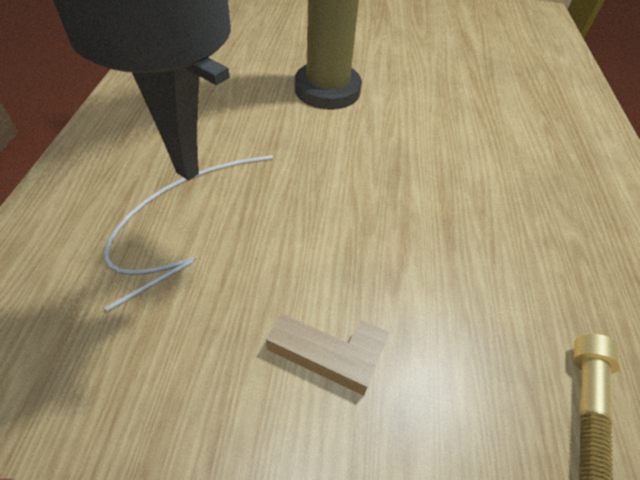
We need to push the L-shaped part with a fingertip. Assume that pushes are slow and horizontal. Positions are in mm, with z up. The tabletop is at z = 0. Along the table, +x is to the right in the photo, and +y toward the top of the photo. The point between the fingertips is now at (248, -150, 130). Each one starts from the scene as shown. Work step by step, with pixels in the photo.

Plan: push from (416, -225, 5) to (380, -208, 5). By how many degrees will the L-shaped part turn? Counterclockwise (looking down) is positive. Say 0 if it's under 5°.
Center of mass: (331, 351)
Path: (412, 364) to (366, 343)
Looking along the push, its line passes 20 mm right of the center of mass.
Pushing on the right turns it counterclockwise.
Answer: 12

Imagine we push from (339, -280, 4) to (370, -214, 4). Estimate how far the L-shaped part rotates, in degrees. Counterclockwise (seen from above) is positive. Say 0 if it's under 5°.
Center of mass: (331, 351)
Path: (314, 438) to (353, 351)
Looking along the push, its line passes 15 mm right of the center of mass.
Pushing on the right turns it counterclockwise.
Answer: 38

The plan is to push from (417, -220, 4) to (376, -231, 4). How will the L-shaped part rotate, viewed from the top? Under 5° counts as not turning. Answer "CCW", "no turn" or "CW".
Center of mass: (331, 351)
Path: (412, 359) to (362, 372)
Looking along the push, its line passes 20 mm left of the center of mass.
Pushing on the left turns it clockwise.
Answer: CW
